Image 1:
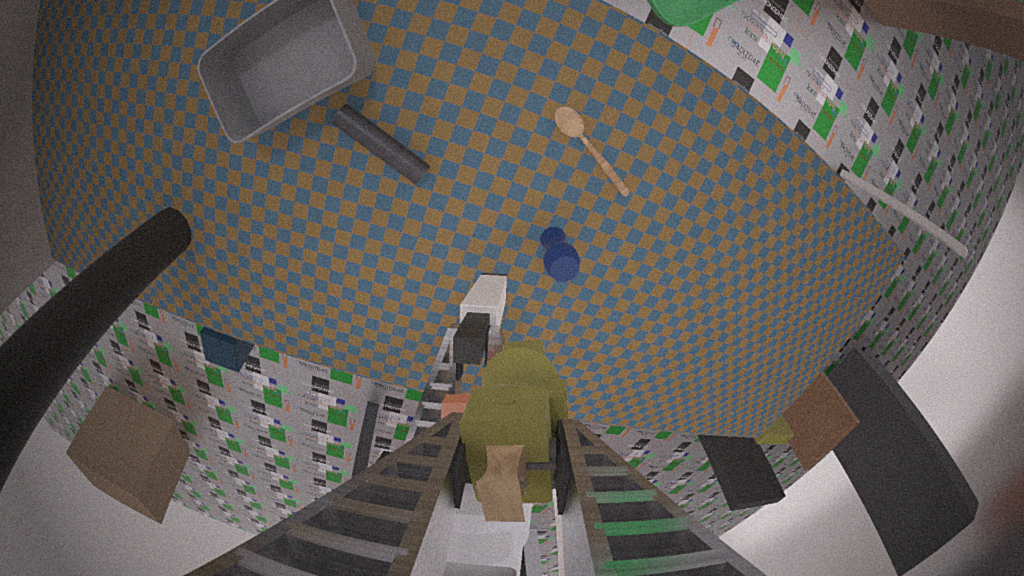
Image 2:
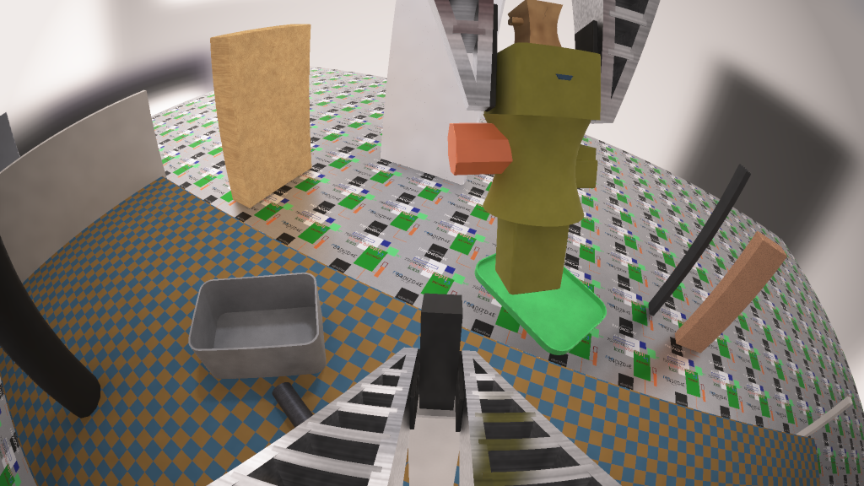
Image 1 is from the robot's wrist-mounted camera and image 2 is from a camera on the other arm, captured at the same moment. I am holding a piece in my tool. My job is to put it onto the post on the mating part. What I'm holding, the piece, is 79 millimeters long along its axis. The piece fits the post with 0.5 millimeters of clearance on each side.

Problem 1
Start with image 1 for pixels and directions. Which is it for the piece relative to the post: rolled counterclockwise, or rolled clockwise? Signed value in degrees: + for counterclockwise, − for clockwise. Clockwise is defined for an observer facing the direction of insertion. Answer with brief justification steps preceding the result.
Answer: Across its leading end, its midline runs from (506, 359) to (545, 357)
Matched to the post, that would run from (505, 357) to (545, 360)
So it's rolled about 9° counterclockwise
=> +9

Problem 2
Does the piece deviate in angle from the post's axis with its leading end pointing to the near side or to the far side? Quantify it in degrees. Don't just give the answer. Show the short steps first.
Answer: Leading end at (525, 358)
50 mm back along its center line: (513, 431)
If it were straight, that would be at (524, 421)
The difference has a component of 12.8 px to the far side
At about 2.8 px/mm, that's 12.8 / 2.8 = 4.6 mm
Its rear end leans asin(4.6 / 50) = 5° that way, so its leading end points to the near side
=> near side, 5°

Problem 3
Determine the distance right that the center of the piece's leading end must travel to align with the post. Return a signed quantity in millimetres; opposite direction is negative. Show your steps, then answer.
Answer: Leading end at (525, 358), post at (466, 351)
Gap along the axis ≈ 8.7 mm
Pushed straight on, it lands at (525, 351)
Its miss has a component of 57.9 px right
Scale that way ≈ 2.28 px/mm
Offset = 57.9 / 2.28 = 25.4 mm
=> -25.4

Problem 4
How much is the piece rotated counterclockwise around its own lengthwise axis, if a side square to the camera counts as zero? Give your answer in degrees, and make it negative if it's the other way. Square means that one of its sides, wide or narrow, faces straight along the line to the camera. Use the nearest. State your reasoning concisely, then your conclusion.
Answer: Across its leading end, its midline runs from (506, 359) to (545, 357)
Square to the camera, that would run from (506, 355) to (545, 361)
So it's rolled about 14° counterclockwise
=> +14

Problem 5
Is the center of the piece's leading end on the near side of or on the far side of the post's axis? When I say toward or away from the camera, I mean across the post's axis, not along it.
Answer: near side

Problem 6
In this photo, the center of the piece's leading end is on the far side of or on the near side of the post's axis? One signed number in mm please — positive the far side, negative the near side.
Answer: -5.9

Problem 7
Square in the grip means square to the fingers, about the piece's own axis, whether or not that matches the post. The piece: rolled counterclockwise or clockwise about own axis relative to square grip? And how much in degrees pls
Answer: counterclockwise, 9°

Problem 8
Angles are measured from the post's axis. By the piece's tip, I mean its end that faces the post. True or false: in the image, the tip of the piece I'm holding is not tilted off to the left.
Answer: True

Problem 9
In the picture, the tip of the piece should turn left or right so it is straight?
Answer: left
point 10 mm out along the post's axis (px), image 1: (463, 359)
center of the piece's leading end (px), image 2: (526, 278)
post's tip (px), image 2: (442, 303)
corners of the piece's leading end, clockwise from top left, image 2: (494, 269), (540, 264), (561, 289), (509, 295)
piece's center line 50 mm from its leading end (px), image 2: (536, 112)
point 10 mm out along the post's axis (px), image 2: (444, 273)
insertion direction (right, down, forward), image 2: [-0.03, 0.95, 0.31]
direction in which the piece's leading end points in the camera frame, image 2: [0.03, 0.92, 0.39]
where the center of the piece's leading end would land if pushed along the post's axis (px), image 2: (522, 303)
